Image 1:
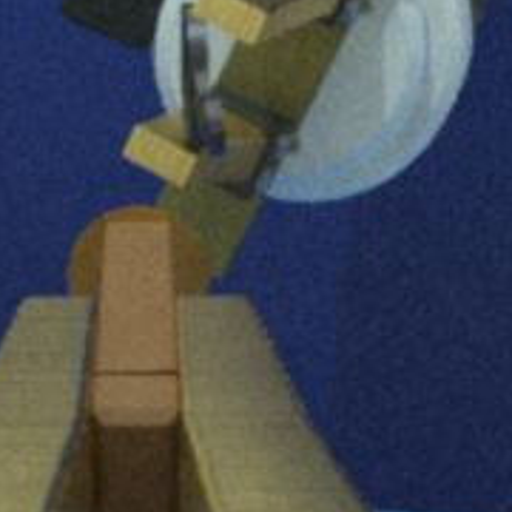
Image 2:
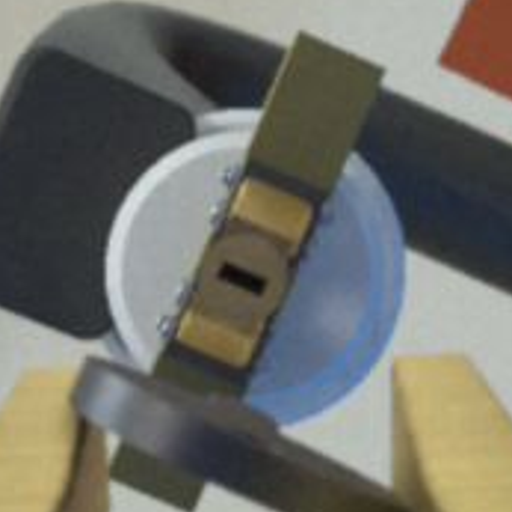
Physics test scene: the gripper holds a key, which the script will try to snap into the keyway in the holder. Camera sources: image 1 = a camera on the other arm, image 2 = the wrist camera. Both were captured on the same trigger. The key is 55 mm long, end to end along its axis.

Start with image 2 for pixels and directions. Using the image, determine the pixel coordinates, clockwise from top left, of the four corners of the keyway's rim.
(223, 259), (269, 279), (261, 297), (215, 277)
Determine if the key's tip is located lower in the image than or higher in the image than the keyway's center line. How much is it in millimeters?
11 mm lower
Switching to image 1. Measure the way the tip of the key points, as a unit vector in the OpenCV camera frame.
[0.08, 0.26, -0.96]
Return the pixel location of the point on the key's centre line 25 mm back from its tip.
(203, 99)
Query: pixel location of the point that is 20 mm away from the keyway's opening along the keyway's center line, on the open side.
(139, 209)
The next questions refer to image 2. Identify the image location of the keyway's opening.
(242, 278)
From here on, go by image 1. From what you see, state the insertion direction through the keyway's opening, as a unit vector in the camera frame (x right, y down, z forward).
[0.04, 0.26, -0.97]
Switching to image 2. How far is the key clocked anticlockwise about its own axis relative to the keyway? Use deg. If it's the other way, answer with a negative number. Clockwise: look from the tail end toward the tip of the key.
-1
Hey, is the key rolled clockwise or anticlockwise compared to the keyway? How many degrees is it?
1° clockwise
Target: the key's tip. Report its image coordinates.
(237, 411)
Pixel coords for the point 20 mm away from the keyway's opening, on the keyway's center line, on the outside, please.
(241, 280)
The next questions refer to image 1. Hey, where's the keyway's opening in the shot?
(138, 274)
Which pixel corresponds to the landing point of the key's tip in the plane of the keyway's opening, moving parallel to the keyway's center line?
(258, 324)
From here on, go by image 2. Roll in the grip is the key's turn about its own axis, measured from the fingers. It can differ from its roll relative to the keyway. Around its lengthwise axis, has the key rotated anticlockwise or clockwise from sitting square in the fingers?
Clockwise
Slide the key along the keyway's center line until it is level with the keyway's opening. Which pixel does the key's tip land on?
(243, 361)
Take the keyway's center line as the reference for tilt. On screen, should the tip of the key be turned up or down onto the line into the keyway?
up
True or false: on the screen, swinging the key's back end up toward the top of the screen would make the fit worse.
True
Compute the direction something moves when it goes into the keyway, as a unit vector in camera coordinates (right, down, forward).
[-0.03, 0.01, 1.00]
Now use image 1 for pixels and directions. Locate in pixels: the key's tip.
(219, 138)
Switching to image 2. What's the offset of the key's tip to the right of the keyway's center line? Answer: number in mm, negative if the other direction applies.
0
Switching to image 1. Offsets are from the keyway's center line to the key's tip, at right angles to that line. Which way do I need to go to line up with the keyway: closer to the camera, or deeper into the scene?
Closer to the camera.
